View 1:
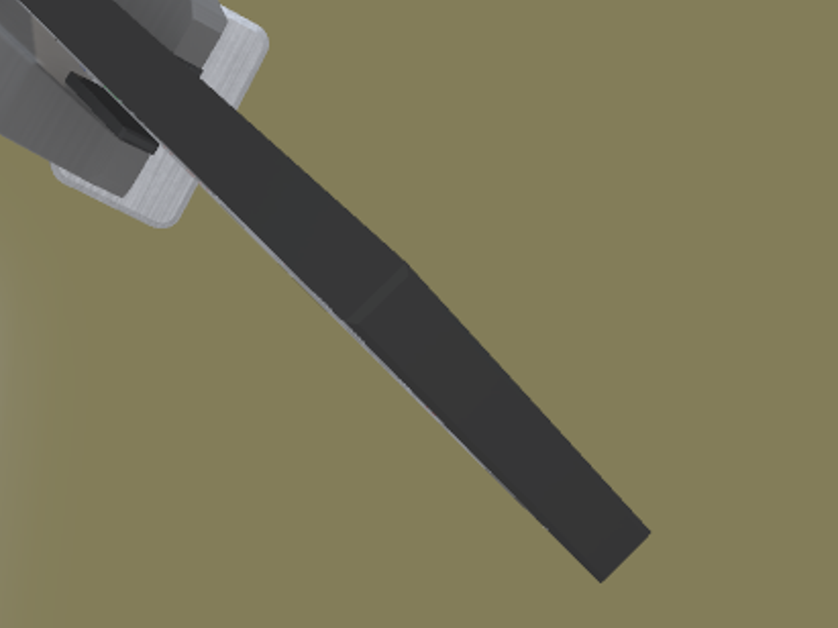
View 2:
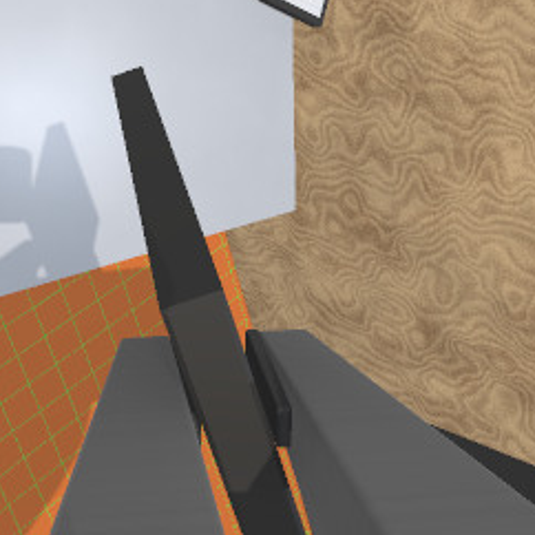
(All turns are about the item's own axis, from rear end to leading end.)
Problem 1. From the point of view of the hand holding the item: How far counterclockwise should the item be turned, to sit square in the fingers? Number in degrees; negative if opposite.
-17
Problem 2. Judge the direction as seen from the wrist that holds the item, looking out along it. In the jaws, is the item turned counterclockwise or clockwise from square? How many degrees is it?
17° counterclockwise
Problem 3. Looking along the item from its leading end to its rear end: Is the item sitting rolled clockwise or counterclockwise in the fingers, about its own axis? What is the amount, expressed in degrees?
17° clockwise
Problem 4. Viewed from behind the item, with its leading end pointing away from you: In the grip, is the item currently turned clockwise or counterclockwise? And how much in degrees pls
17° counterclockwise
